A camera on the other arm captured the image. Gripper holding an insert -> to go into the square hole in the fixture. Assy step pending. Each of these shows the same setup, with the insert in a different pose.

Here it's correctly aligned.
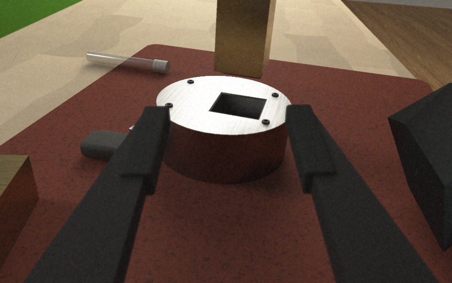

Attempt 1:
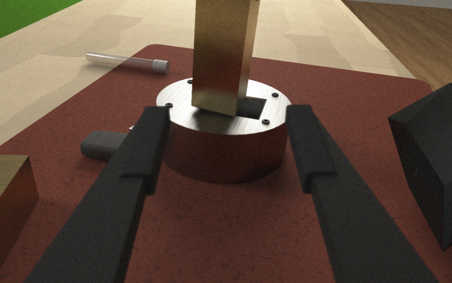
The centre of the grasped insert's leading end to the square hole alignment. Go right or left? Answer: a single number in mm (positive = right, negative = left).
13
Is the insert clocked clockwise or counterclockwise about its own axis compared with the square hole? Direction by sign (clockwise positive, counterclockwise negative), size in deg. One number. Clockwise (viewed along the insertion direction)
2
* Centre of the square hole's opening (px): (238,104)

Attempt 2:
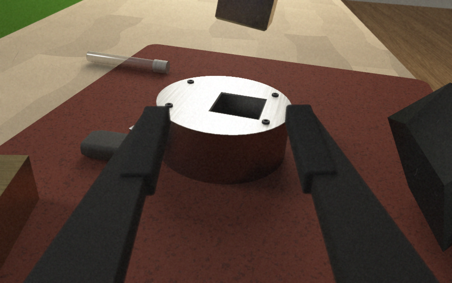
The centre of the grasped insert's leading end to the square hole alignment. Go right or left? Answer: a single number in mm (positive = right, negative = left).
1
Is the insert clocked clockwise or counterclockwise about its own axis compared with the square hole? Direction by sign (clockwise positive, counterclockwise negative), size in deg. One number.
-1
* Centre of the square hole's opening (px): (238,104)

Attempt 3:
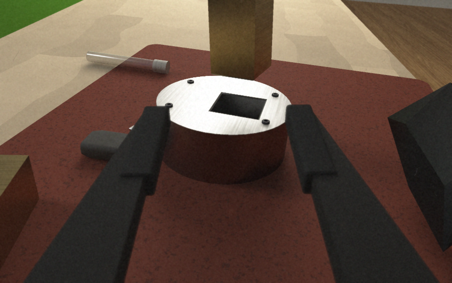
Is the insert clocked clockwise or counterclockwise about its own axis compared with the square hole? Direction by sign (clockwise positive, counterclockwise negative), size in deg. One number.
12
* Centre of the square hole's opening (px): (238,104)

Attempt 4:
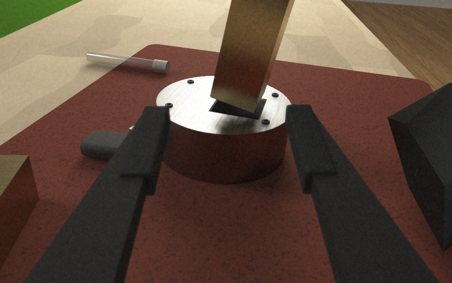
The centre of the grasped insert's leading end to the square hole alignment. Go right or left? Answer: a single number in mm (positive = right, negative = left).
1
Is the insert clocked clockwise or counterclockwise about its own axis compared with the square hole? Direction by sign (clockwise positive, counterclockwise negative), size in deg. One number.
4
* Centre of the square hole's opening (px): (238,104)

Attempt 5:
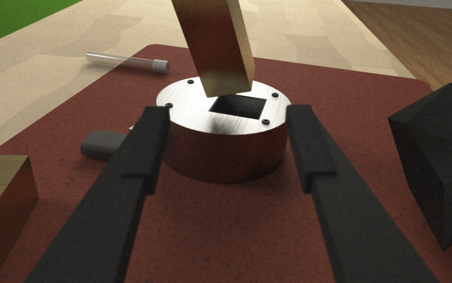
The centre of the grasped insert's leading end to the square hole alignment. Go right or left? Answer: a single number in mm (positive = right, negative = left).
6
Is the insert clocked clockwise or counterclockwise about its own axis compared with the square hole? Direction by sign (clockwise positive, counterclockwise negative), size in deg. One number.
-5
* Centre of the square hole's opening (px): (238,104)

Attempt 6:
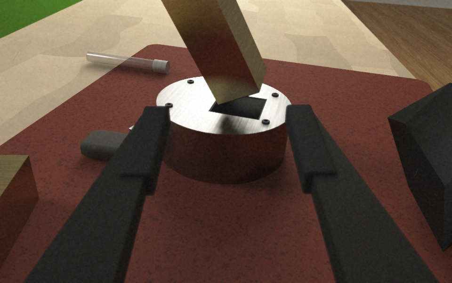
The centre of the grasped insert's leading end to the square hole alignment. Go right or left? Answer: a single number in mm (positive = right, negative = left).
-2
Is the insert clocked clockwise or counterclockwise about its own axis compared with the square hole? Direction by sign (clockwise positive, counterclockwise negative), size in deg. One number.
1
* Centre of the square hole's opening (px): (238,104)

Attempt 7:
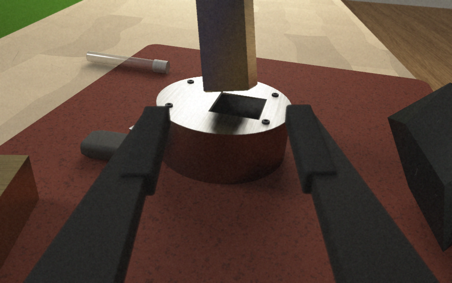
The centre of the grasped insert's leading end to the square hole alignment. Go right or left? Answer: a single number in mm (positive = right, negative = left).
6
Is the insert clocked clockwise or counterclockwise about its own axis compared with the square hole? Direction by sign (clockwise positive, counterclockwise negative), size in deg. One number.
1
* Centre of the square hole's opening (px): (238,104)
